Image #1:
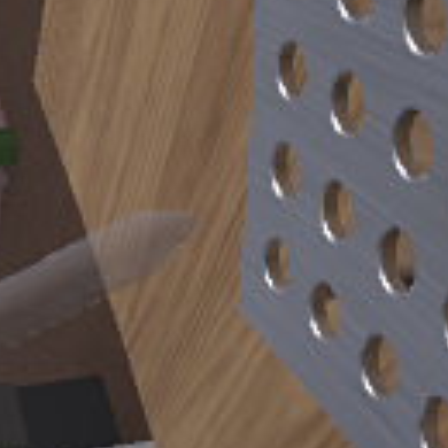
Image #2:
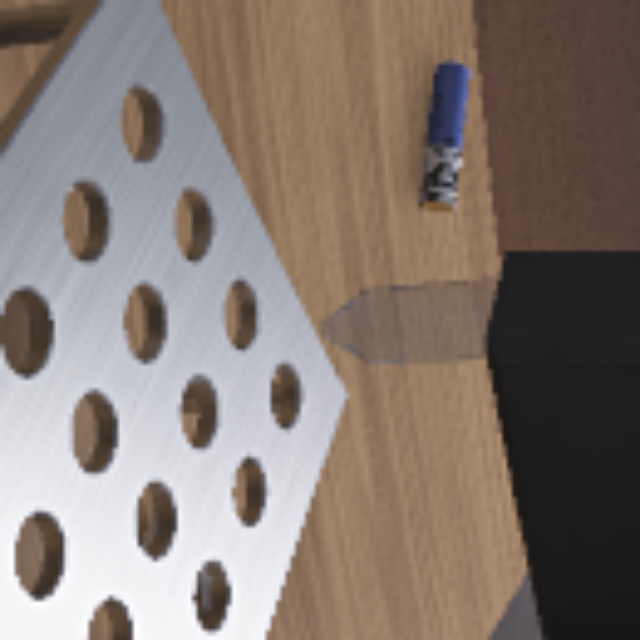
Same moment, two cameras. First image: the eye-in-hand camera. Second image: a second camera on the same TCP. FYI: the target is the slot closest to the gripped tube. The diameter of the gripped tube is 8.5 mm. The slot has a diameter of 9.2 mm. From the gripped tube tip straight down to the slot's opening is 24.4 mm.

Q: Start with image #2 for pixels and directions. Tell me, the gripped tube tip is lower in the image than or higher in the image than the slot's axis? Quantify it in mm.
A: 1 mm lower
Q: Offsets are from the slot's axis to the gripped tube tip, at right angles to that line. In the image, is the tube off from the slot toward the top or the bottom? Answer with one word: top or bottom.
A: bottom
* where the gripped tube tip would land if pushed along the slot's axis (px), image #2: [151, 330]
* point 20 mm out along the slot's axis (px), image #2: [288, 321]
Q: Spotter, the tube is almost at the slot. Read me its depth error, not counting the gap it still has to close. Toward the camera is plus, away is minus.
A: -1 mm
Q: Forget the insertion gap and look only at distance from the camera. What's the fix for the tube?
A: Move it toward the camera.
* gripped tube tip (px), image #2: [326, 329]
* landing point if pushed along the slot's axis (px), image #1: [336, 202]
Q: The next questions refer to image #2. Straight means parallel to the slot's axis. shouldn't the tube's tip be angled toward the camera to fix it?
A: yes
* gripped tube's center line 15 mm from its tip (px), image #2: [423, 323]
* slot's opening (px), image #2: [146, 322]
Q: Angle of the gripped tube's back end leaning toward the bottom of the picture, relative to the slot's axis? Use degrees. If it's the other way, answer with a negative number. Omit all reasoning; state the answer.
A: -2.1
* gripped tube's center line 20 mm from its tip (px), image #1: [75, 278]
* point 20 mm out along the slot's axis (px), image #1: [219, 224]
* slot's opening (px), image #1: [336, 211]
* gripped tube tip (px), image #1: [192, 218]
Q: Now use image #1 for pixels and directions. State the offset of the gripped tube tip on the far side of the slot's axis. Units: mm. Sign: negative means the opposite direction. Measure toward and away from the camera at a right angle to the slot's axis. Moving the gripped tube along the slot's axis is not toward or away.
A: -1
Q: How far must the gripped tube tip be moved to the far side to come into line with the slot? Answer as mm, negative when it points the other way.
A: 1
